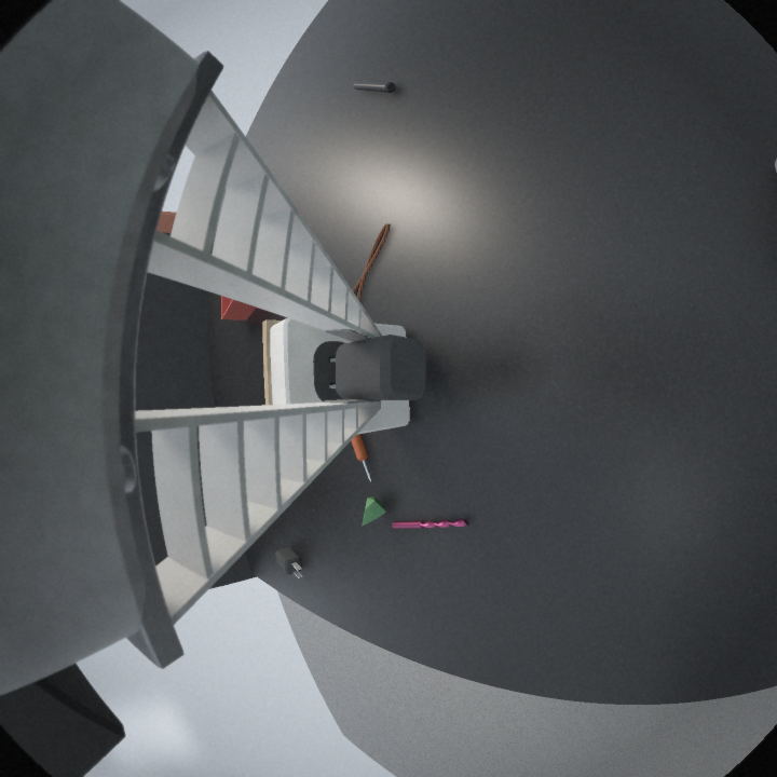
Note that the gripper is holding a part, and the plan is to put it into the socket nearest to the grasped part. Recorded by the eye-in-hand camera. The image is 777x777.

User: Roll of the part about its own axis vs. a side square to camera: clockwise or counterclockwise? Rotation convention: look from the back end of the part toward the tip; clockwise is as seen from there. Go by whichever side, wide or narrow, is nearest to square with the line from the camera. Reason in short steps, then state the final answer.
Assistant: Across its tip, its midline runs from [334, 388] to [335, 359]
Square to the camera, that would run from [336, 388] to [333, 359]
So it's rolled about 7° clockwise
Answer: clockwise
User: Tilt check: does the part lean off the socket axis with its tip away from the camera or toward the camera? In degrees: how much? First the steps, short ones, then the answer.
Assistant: If it were straight, the part would be seen about 31° from end-on
It's seen about 33° from end-on
Its back end leans 33 - 31 = 2° away from the camera, so its tip points toward the camera
Answer: toward, 2°
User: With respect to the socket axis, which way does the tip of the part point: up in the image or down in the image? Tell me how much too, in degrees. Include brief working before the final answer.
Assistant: Tip at [335, 373]
50 mm back along its center line: [408, 368]
If it were straight, that would be at [405, 368]
The difference has a component of 0.2 px up in the image
At about 2.71 px/mm, that's 0.2 / 2.71 = 0.1 mm
Its back end leans asin(0.1 / 50) = 0° that way
Answer: 0°
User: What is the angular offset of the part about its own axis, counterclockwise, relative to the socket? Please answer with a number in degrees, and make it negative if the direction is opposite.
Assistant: -4
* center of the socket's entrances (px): [336, 372]
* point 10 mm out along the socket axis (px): [347, 371]
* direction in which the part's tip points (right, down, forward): [-0.67, 0.01, 0.74]
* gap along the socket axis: 0.3 mm
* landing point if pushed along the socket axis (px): [334, 373]
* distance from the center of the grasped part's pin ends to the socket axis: 1.0 mm
